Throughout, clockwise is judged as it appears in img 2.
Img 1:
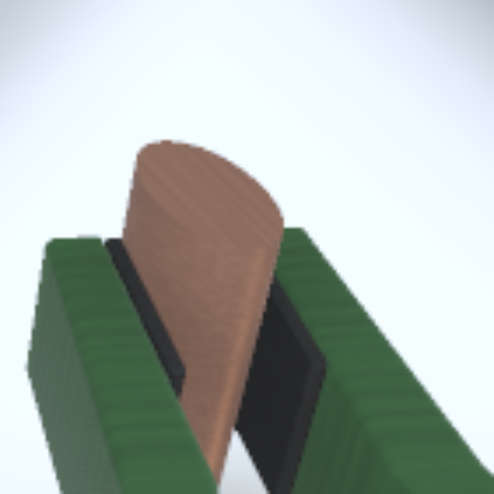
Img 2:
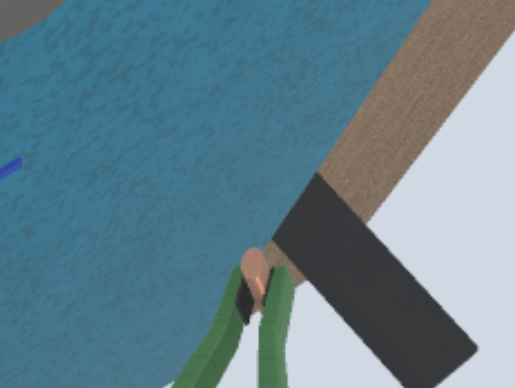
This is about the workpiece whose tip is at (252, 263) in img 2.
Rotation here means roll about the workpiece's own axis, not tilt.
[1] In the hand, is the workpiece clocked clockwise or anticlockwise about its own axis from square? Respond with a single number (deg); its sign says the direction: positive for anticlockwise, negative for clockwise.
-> 12.5

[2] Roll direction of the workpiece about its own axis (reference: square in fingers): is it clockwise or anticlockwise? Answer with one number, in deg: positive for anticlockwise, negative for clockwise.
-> 12.5

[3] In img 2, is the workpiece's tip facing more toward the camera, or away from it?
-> toward
